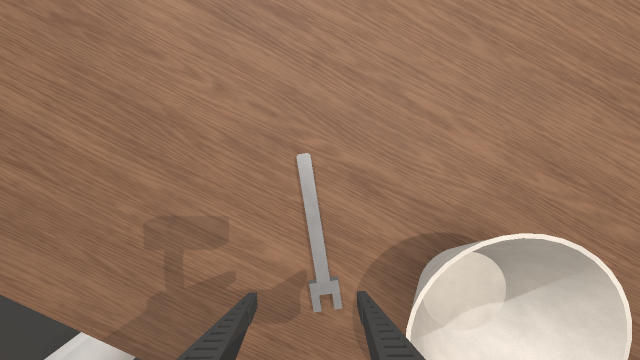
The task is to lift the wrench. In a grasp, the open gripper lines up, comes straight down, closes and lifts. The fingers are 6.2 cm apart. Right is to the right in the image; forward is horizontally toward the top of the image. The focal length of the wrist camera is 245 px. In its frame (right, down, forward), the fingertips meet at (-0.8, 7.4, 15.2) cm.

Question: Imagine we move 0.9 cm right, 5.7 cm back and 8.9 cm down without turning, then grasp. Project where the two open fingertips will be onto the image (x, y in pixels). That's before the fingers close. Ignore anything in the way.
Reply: (290, 300) and (351, 300)

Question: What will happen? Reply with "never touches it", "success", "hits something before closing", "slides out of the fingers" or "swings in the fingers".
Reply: success
